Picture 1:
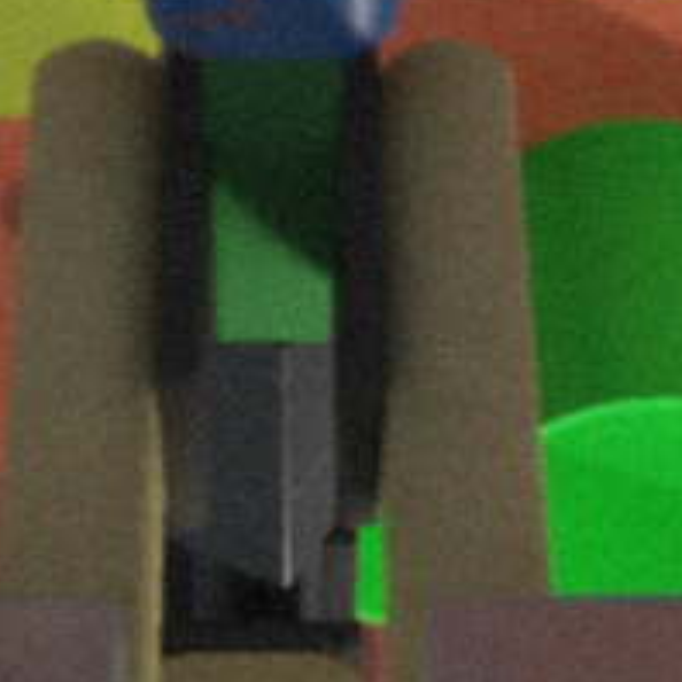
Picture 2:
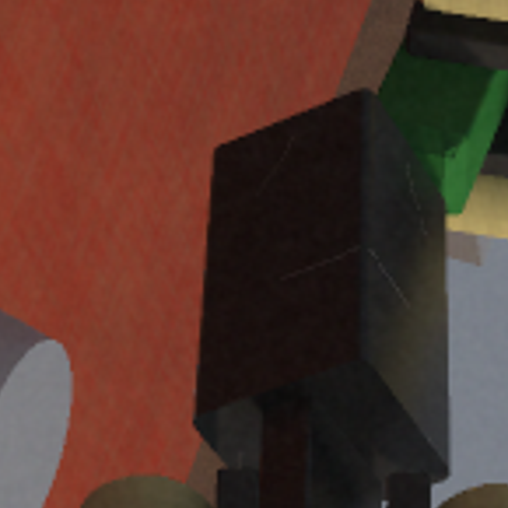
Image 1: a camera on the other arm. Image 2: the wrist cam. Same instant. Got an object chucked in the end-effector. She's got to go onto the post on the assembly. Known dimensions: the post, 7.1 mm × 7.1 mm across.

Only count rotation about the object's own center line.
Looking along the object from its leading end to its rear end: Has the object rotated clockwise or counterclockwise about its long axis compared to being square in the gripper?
Clockwise
